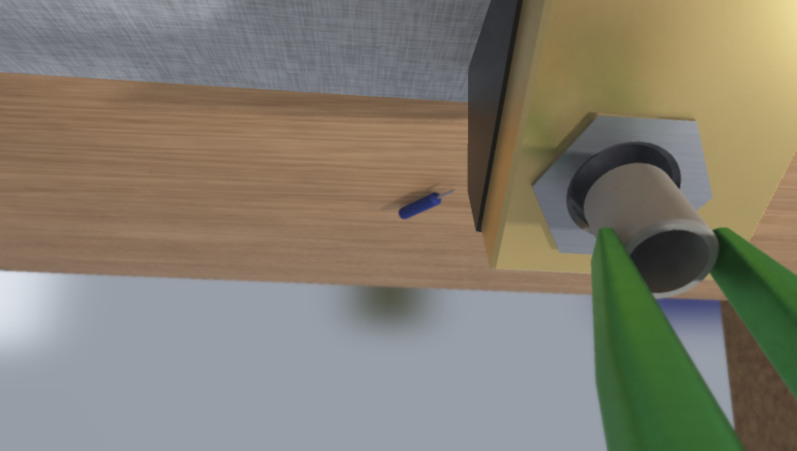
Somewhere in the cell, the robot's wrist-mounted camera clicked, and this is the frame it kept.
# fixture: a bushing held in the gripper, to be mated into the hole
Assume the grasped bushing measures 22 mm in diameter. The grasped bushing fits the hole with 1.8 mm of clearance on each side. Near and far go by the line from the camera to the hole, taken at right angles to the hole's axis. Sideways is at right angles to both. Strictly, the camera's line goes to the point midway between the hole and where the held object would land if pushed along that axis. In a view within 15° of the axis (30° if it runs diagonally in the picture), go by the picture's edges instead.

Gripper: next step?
It's lined up and straight, so guide it straight in.

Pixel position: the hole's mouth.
[622, 192]

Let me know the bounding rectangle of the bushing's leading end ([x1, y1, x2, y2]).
[584, 163, 673, 236]

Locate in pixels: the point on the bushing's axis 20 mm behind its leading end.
[658, 249]

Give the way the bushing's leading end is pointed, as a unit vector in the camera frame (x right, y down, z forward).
[0.01, -0.56, 0.83]

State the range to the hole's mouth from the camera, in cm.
15.6 cm

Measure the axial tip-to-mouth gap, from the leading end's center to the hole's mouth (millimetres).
3.0 mm

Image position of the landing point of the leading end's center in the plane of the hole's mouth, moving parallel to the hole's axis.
[624, 195]

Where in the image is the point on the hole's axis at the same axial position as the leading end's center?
[626, 198]

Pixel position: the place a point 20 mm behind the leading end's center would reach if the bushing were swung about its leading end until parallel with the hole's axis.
[658, 249]
